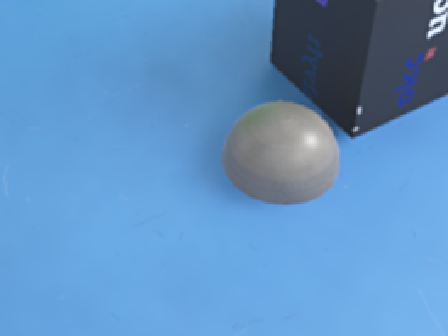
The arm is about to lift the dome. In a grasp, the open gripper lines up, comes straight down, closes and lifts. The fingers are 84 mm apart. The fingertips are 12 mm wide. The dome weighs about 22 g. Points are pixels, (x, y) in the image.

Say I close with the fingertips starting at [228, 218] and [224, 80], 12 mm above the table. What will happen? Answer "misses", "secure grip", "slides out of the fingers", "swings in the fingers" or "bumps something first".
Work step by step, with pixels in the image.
Way in: clear.
The fingers overlap it by 6 mm from their tips.
They meet a corner or a slope.
That's too steep for friction to hold.
Answer: slides out of the fingers
